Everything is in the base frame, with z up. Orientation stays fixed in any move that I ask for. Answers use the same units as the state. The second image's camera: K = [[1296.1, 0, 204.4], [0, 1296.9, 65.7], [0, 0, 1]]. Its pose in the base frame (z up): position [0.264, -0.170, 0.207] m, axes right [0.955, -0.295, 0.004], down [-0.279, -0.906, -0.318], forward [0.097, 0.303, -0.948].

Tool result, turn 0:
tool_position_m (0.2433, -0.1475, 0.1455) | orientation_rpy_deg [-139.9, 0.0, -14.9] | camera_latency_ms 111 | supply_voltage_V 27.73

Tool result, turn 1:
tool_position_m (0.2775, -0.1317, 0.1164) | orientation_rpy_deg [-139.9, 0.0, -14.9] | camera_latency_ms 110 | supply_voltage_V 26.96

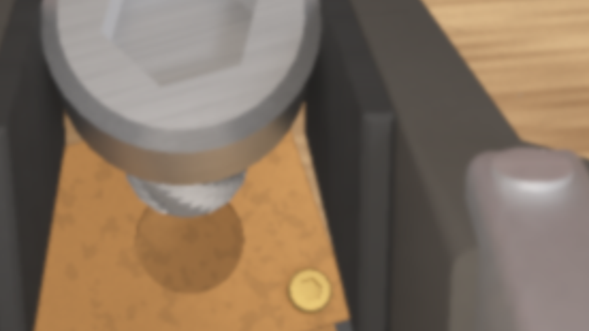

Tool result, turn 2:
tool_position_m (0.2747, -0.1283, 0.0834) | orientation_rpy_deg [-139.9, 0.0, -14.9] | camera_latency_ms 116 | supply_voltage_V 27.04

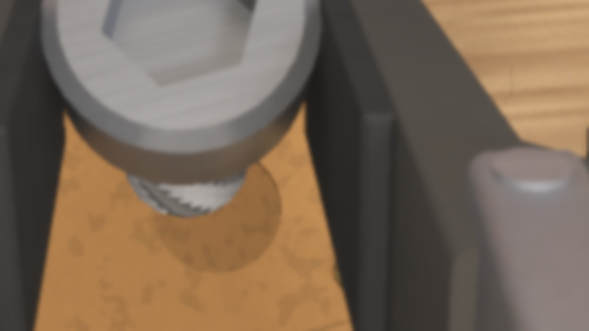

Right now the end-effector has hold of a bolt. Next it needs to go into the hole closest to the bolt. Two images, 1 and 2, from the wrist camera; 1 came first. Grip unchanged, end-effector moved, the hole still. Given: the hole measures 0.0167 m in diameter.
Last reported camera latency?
116 ms
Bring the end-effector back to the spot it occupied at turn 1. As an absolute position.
(0.2775, -0.1317, 0.1164)
